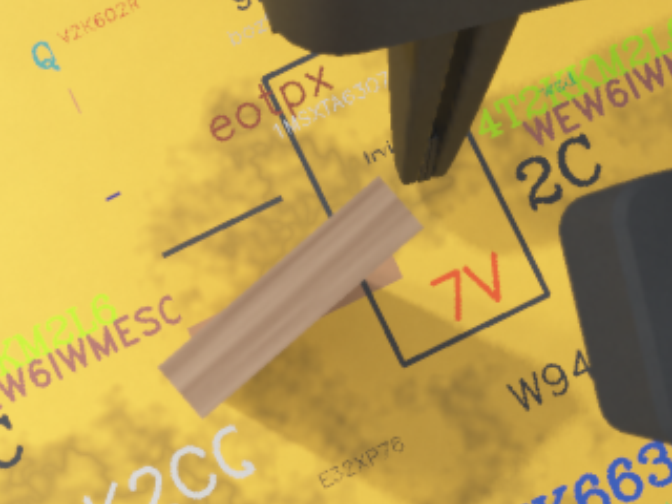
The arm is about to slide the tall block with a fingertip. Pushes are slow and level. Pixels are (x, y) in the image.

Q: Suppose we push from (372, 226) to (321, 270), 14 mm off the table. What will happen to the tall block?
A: It slides along with almost no turn.
